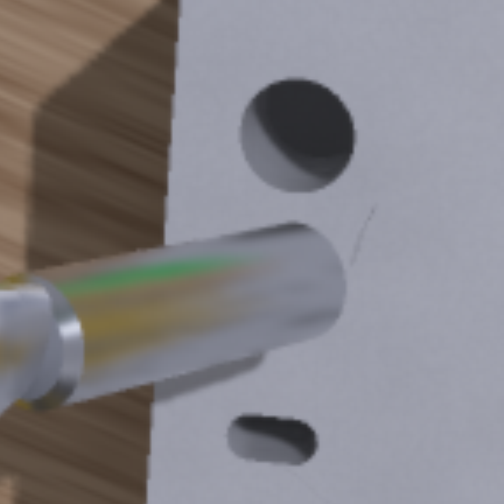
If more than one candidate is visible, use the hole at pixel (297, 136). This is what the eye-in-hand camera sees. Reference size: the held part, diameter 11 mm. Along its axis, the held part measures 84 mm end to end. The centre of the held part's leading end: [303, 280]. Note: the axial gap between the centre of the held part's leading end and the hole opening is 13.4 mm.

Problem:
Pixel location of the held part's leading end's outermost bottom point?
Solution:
[303, 326]

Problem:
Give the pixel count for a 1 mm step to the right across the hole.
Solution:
10.3

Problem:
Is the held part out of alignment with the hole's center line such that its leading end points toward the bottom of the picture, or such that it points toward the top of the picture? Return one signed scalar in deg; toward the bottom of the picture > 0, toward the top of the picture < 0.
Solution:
+3

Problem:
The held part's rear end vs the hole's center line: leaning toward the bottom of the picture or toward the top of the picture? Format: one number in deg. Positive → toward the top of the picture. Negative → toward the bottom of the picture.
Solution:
+3

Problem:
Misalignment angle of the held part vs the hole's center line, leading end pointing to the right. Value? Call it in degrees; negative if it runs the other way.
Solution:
+29

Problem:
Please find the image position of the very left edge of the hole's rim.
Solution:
[239, 136]

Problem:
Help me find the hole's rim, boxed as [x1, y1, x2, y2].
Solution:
[239, 78, 354, 193]

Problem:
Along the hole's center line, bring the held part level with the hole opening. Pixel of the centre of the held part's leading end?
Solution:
[318, 250]

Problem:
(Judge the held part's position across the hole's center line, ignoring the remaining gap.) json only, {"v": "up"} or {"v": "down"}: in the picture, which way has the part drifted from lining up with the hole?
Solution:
{"v": "down"}

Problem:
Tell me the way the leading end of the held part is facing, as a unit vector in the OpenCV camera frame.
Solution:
[0.50, -0.18, 0.85]

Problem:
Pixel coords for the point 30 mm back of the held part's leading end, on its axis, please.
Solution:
[88, 329]
